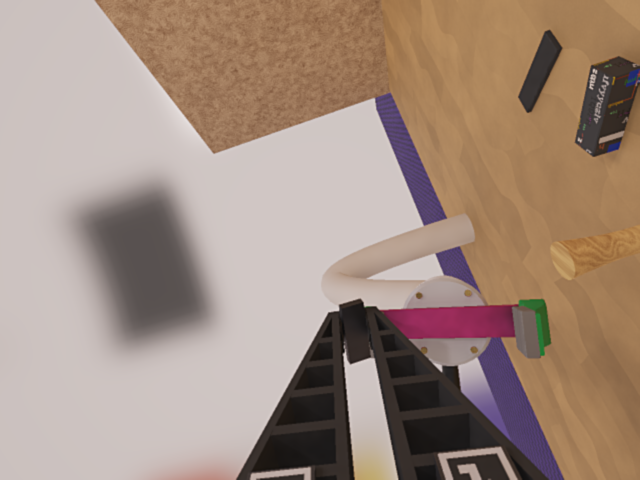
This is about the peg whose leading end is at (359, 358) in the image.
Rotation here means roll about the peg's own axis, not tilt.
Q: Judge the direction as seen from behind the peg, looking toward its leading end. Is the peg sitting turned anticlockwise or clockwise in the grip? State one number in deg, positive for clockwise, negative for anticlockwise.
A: -17.7
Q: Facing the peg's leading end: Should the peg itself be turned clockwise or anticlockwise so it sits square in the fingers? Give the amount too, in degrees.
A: 17.7 deg anticlockwise
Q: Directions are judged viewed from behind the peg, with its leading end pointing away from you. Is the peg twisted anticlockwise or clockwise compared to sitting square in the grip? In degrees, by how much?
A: 17.7 deg anticlockwise
